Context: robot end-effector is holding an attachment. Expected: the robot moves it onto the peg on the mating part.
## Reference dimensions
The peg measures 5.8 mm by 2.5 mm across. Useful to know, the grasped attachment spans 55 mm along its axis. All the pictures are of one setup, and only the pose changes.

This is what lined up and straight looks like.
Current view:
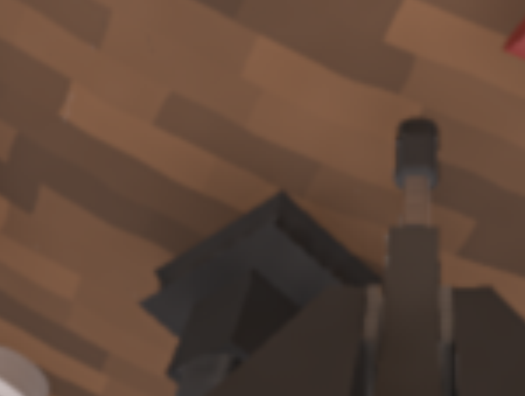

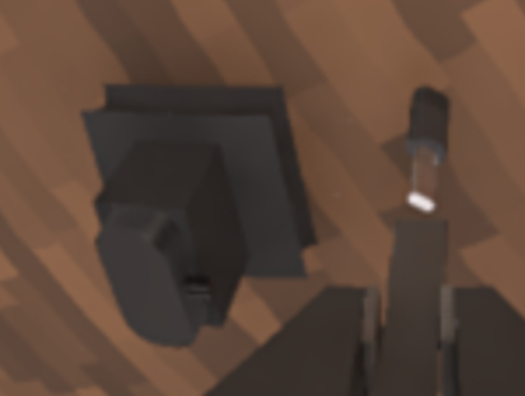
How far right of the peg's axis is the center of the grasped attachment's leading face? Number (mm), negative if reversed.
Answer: 0.7
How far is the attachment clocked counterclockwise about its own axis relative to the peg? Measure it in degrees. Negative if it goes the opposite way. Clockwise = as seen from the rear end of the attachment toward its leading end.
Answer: 34.2
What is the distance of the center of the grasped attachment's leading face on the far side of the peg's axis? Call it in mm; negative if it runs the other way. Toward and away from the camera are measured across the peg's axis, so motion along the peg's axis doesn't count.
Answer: -1.3
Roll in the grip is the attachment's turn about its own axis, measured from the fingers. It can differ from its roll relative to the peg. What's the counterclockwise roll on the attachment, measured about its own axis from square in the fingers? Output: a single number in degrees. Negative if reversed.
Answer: 0.1
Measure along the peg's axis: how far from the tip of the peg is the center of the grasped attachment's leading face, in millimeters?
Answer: 12.2 mm

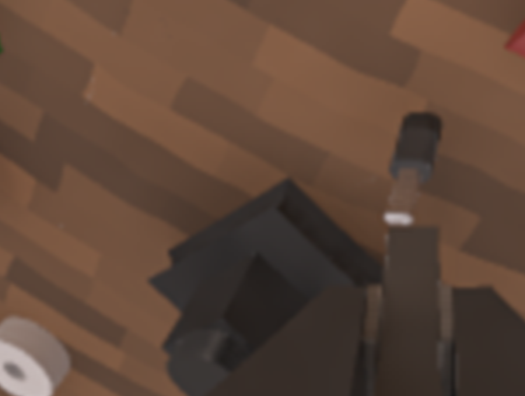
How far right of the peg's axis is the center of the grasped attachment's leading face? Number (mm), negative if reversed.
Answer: 4.3
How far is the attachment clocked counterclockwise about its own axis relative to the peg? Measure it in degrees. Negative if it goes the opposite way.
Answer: 0.0
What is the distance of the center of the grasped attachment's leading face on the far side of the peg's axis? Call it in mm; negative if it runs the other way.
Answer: -0.9
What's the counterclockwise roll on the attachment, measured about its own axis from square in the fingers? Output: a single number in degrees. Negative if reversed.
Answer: 0.0
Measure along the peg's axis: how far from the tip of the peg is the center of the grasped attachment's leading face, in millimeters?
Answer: 7.7 mm

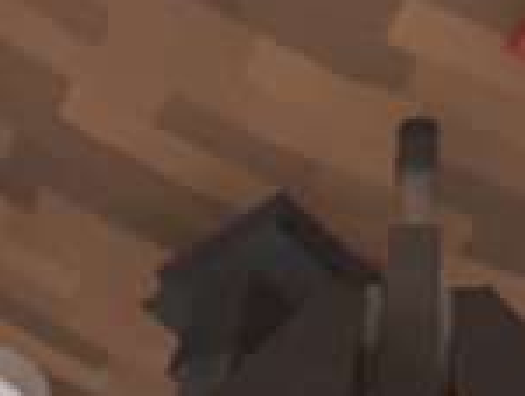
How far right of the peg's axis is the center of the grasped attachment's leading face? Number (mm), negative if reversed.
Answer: 0.0
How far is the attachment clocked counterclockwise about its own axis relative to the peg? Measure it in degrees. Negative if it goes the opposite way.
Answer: 0.0
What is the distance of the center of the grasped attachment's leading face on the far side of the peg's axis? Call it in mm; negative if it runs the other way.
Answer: -0.1
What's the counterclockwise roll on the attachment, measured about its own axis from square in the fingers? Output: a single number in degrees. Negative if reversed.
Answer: 0.0
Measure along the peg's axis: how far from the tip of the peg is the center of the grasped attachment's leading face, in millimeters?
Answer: 3.8 mm

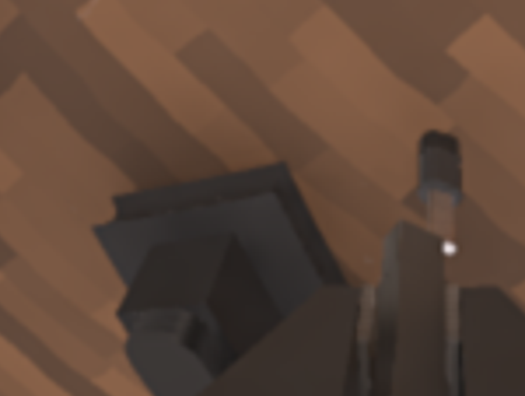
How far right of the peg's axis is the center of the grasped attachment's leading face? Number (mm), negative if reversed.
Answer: -5.8
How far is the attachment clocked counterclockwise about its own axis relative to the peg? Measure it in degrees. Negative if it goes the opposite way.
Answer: -10.5
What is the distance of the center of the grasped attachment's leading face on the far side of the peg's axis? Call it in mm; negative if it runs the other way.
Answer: -2.3
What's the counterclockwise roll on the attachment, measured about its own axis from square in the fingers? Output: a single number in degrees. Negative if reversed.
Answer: -31.5
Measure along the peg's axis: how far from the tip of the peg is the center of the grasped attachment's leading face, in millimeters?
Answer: 0.1 mm
